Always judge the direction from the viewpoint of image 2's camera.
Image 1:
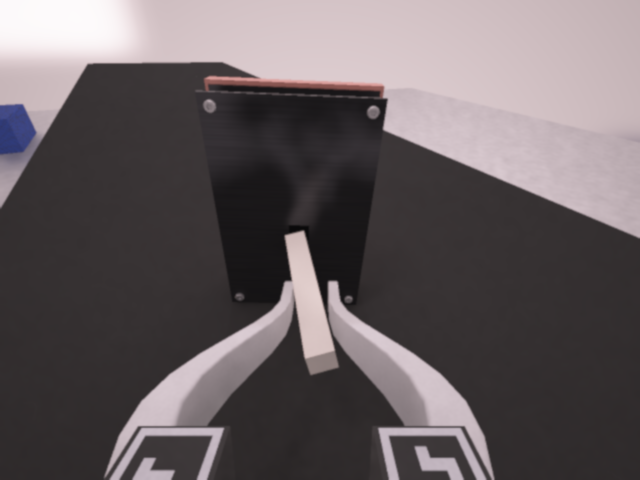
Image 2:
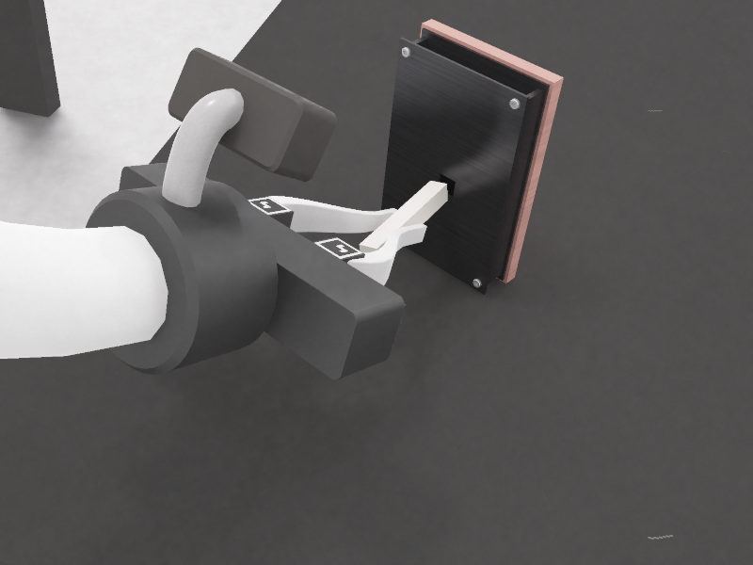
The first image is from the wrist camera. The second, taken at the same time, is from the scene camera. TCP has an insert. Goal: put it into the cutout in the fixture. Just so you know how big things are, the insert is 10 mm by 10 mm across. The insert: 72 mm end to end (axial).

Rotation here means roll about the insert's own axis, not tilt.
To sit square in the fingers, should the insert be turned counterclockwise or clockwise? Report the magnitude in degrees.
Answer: 10.0 degrees clockwise
